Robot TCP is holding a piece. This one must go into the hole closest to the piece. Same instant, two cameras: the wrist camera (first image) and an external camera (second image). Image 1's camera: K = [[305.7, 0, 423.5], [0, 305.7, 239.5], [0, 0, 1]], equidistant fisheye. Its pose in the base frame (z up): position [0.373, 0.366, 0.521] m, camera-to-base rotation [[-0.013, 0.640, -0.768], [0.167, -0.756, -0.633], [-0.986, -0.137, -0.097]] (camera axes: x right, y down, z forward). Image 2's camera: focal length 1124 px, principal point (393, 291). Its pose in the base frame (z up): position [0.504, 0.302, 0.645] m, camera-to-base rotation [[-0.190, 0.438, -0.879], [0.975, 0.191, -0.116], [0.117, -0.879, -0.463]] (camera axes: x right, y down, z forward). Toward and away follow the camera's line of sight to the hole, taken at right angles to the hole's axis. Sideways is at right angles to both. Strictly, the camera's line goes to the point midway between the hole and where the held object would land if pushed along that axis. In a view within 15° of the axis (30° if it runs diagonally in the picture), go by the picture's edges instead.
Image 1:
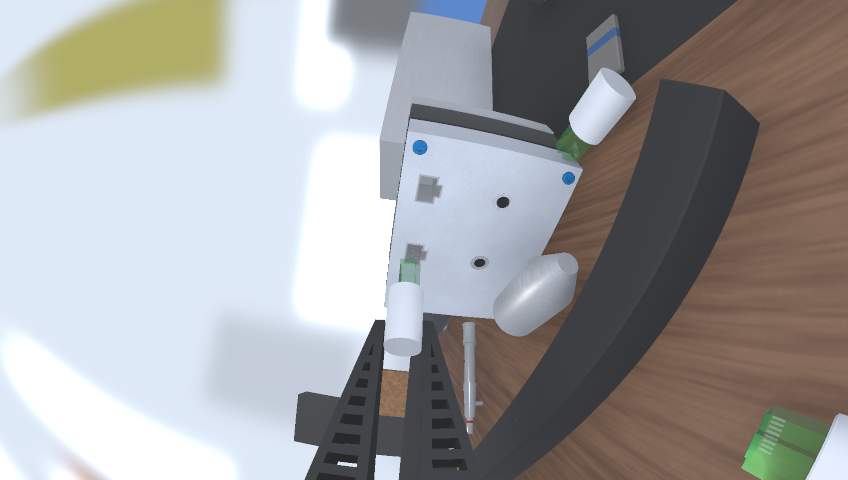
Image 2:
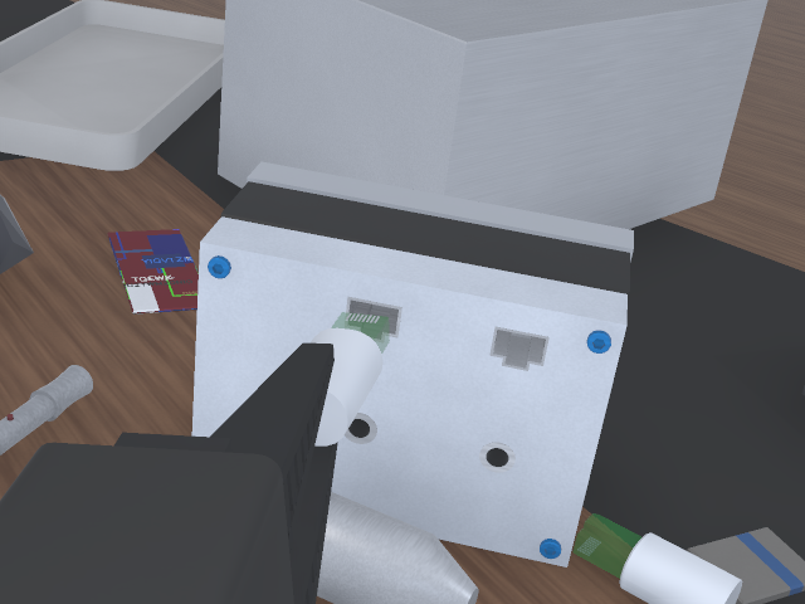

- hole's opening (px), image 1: (413, 254)
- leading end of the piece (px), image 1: (408, 266)
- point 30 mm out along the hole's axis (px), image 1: (410, 303)
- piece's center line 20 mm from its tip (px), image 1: (405, 302)
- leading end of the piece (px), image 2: (366, 326)
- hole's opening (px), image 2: (373, 317)
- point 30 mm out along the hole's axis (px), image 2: (345, 378)
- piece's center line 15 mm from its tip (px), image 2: (346, 356)
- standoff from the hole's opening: 9 mm
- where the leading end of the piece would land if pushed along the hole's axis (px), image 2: (373, 309)
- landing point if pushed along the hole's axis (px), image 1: (409, 253)

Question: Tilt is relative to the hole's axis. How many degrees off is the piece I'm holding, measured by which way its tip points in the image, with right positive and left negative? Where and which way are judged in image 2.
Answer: 4.6°

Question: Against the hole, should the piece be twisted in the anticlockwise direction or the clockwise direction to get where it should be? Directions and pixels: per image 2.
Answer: clockwise

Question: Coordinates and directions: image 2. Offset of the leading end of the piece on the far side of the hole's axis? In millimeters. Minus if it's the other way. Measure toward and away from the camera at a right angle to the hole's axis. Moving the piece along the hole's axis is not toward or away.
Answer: -2

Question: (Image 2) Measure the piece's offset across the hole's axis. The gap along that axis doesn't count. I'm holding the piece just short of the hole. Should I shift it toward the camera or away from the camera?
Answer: I should shift it away from the camera.
